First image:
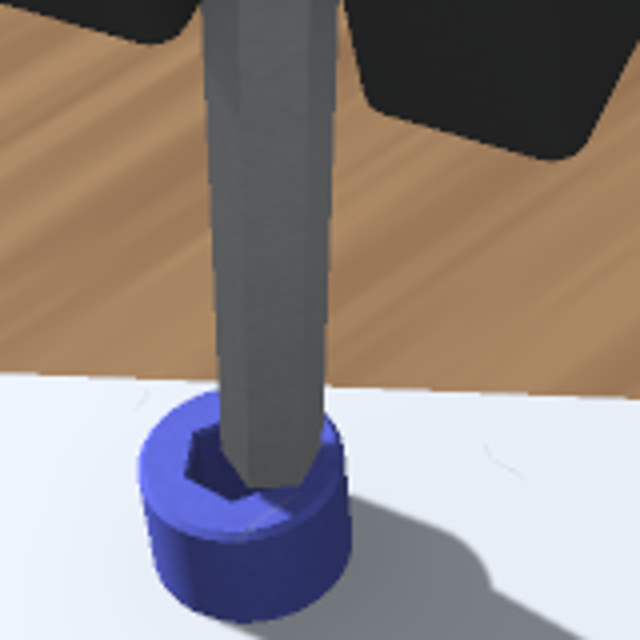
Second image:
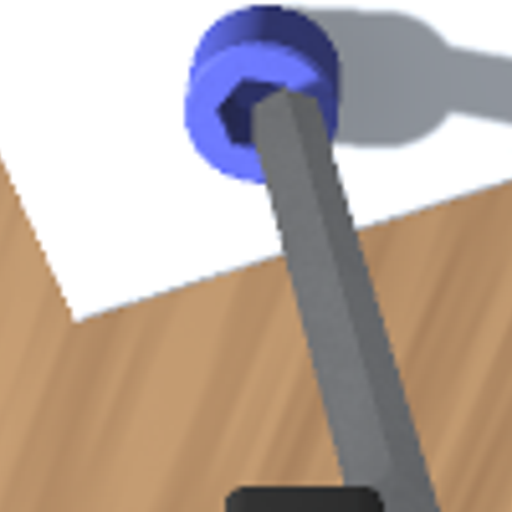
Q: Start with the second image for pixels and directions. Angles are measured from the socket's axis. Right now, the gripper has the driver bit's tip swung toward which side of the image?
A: Left
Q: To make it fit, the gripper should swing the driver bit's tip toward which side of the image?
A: Right
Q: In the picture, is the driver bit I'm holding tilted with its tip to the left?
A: Yes
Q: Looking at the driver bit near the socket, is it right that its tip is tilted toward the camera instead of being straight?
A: Yes
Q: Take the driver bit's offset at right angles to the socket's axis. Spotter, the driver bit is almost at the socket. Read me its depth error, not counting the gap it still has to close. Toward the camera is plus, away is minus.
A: +1 mm
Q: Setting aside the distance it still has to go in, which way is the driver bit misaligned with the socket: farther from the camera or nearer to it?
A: Nearer
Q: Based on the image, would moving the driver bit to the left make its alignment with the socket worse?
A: No
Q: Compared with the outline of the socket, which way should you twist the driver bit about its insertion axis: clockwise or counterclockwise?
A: Twist it counterclockwise.
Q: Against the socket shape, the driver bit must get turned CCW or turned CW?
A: CCW
